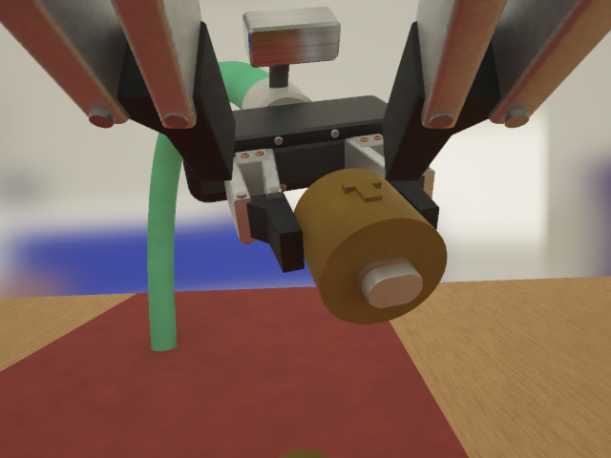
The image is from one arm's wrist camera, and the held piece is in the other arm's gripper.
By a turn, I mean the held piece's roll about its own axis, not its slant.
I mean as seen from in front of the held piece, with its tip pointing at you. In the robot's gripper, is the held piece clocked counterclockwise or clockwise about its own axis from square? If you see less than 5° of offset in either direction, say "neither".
neither
